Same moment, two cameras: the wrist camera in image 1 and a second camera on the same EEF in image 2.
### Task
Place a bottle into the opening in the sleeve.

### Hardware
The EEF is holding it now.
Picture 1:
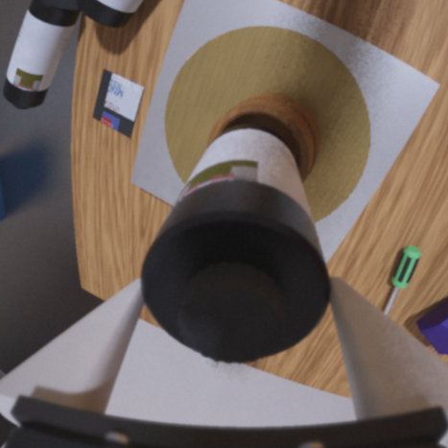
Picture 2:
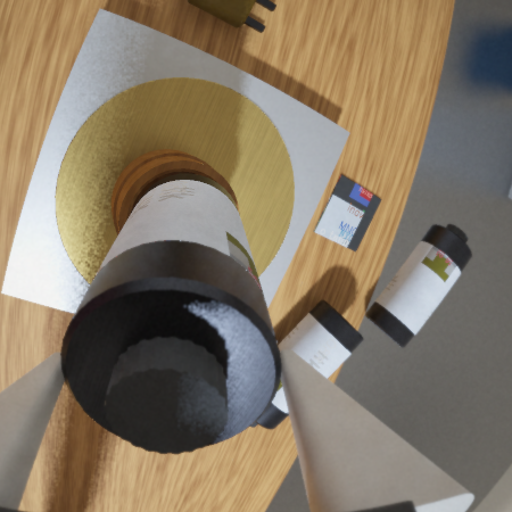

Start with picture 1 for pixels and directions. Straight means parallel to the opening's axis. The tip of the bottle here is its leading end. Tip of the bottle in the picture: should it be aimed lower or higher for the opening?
higher
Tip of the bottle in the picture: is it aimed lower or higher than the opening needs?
lower
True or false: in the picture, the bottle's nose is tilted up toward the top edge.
False
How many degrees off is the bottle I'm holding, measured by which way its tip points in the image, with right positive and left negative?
-15°
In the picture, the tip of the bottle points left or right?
left
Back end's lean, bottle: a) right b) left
a
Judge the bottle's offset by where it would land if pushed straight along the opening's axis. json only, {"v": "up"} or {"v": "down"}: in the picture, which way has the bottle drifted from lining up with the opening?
{"v": "down"}
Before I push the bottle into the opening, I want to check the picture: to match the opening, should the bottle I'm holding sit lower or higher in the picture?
higher
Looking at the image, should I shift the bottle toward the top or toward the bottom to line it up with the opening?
Shift it toward the top of the image.
